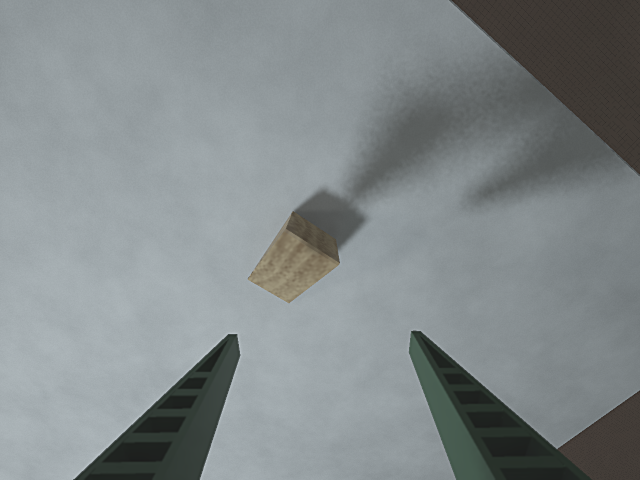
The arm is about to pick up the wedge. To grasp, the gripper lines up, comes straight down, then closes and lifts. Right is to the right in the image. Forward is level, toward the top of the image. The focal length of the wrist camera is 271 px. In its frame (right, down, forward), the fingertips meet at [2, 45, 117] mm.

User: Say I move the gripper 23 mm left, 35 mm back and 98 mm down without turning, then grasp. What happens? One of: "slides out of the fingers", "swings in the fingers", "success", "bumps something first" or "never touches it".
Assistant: slides out of the fingers

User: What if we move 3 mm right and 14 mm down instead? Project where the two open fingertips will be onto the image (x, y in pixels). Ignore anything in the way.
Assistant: [252, 324] and [406, 321]

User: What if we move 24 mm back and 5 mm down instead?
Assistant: [246, 376] and [400, 374]

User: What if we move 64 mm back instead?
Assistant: [251, 446] and [395, 444]

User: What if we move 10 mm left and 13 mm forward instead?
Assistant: [211, 319] and [389, 316]
